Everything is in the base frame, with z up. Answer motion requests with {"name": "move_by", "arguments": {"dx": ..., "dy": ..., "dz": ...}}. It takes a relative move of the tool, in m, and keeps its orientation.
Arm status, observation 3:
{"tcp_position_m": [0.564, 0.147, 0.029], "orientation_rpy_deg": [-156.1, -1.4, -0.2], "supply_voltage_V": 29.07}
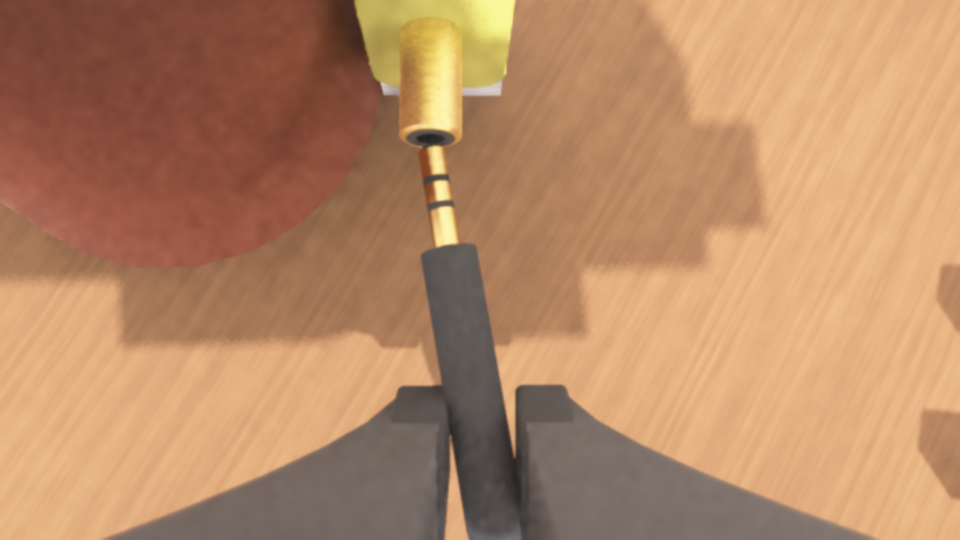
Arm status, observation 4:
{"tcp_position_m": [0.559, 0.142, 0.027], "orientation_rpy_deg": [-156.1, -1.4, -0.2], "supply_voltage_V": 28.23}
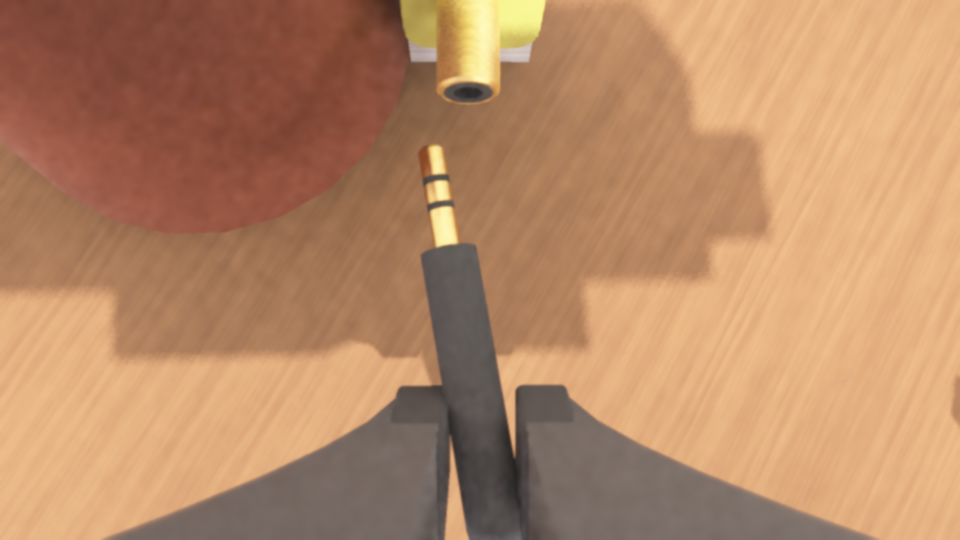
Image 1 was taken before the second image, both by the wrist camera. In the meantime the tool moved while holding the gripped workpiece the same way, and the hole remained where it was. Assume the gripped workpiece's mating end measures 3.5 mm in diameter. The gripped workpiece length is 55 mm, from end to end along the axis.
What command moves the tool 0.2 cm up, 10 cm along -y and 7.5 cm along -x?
{"name": "move_by", "arguments": {"dx": -0.075, "dy": -0.100, "dz": 0.002}}

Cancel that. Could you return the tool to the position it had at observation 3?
{"name": "move_by", "arguments": {"dx": 0.005, "dy": 0.005, "dz": 0.002}}
